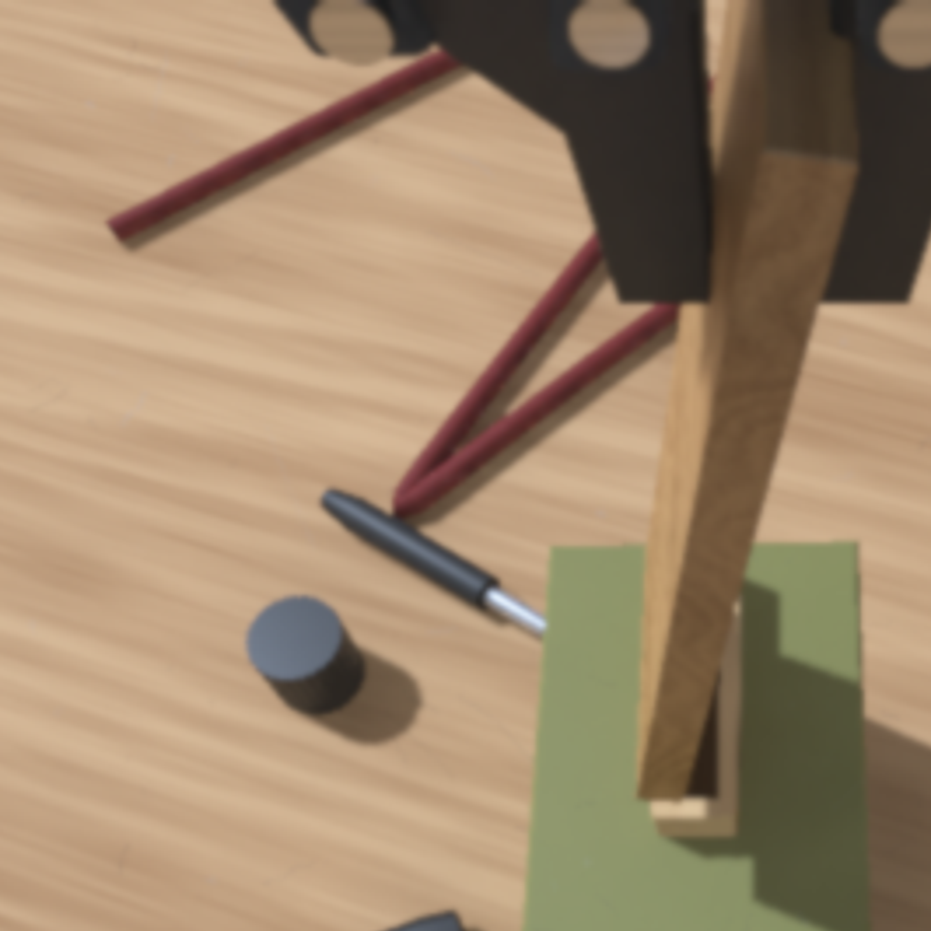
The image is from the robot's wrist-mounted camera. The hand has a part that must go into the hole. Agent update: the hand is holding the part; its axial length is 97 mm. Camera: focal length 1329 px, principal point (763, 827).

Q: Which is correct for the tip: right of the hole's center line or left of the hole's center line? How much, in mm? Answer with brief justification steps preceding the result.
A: Tip at (662, 674), hole at (696, 676)
Gap along the axis ≈ 8.6 mm
Pushed straight in, it lands at (669, 704)
Its miss has a component of 31.9 px left
Scale that way ≈ 7.31 px/mm
Offset = 31.9 / 7.31 = 4.4 mm
=> left, 4.4 mm
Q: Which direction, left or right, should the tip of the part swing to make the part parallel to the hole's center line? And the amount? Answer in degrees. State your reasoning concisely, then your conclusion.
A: Tip at (662, 674)
50 mm back along its center line: (711, 426)
If it were straight, that would be at (609, 423)
The difference has a component of 99.7 px right
At about 10.44 px/mm, that's 99.7 / 10.44 = 9.5 mm
Its back end leans asin(9.5 / 50) = 11° that way, so its tip points left
=> right, 11°
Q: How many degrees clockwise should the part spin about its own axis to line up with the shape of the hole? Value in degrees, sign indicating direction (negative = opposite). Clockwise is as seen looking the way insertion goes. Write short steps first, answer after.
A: Across its tip, its midline runs from (640, 672) to (685, 675)
Matched to the hole, that would run from (640, 672) to (685, 675)
So it's rolled about 0°
=> 0
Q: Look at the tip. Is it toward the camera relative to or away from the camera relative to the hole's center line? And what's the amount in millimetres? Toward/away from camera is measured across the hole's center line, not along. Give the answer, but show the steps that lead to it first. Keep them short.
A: Tip at (662, 674), hole at (696, 676)
Gap along the axis ≈ 8.6 mm
Pushed straight in, it lands at (669, 704)
Its miss has a component of 22.7 px toward the camera
Scale that way ≈ 6.47 px/mm
Offset = 22.7 / 6.47 = 3.5 mm
=> toward, 3.5 mm
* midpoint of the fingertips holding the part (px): (763, 239)
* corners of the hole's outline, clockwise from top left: (676, 562), (721, 561), (718, 800), (669, 800)
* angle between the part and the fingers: 10°
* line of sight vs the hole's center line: 29°
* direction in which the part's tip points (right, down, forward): [-0.16, 0.37, 0.91]
